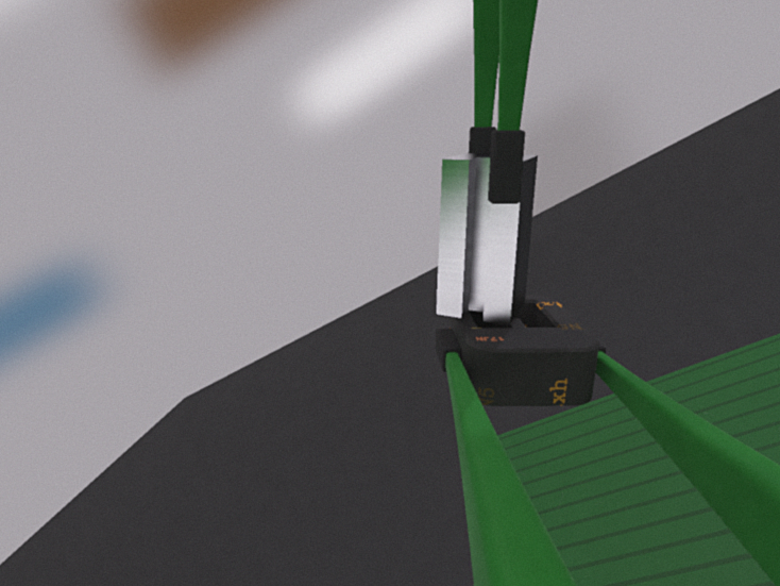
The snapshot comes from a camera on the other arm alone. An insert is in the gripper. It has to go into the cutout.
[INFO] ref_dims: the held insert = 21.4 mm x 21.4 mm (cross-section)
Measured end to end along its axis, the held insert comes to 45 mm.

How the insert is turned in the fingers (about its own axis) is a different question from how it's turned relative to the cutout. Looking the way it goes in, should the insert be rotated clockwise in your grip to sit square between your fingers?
No

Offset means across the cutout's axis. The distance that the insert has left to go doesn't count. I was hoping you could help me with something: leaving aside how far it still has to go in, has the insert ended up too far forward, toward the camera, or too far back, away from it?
forward

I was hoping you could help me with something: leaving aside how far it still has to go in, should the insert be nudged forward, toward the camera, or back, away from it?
back

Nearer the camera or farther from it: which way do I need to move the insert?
Farther from it.

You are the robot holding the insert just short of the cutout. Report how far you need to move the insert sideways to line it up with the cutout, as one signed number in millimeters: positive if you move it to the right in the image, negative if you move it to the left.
+8.0 mm

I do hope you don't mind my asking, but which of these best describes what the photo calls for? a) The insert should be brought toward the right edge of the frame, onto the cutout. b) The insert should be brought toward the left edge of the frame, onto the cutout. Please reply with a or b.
a

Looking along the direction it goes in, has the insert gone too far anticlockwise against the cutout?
No

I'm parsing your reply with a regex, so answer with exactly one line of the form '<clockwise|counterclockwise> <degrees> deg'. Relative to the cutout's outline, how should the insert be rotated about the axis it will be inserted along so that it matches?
counterclockwise 26 deg
